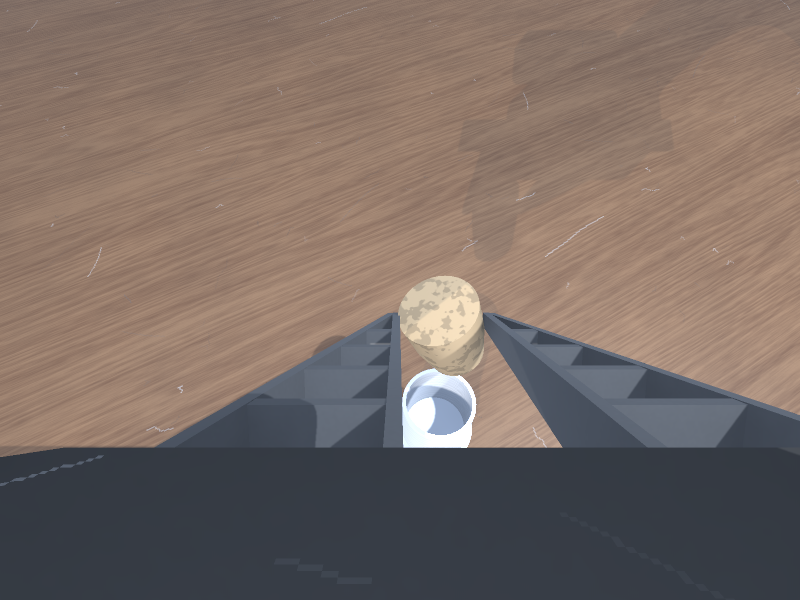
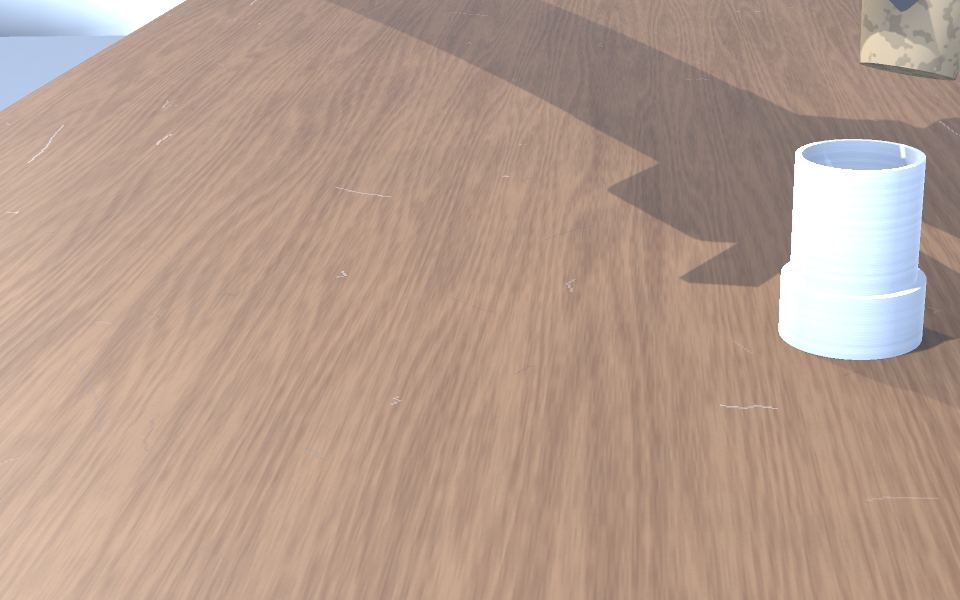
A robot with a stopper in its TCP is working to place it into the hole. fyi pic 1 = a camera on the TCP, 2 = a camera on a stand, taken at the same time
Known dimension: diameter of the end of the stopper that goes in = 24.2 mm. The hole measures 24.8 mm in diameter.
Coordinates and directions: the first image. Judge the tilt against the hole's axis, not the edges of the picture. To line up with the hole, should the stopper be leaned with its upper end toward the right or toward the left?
Its upper end should be leaned toward the right.

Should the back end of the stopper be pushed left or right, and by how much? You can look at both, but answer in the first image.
Right, 17.9°

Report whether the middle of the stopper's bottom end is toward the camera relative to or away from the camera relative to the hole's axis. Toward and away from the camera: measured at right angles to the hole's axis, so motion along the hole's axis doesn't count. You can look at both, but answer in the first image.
Away

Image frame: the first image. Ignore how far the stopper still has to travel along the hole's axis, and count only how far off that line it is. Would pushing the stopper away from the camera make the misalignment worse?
Yes
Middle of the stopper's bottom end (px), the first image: (455,350)
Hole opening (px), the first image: (439,402)
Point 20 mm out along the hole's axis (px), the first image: (443,380)
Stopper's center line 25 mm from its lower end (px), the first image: (438,311)
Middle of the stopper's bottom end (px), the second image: (907,71)
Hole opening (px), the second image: (860,154)
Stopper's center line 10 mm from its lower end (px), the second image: (918,23)
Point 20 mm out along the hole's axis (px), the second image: (865,63)
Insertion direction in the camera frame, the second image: [0.03, 0.94, 0.35]
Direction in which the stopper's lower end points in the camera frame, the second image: [-0.19, 0.98, 0.12]
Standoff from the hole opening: 0.0203 m
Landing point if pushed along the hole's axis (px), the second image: (900,166)
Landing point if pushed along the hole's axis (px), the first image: (450,374)

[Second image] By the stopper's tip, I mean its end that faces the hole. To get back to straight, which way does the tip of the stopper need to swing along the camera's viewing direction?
Away from the camera

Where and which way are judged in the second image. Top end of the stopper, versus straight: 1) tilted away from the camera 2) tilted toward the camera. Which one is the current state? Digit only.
1
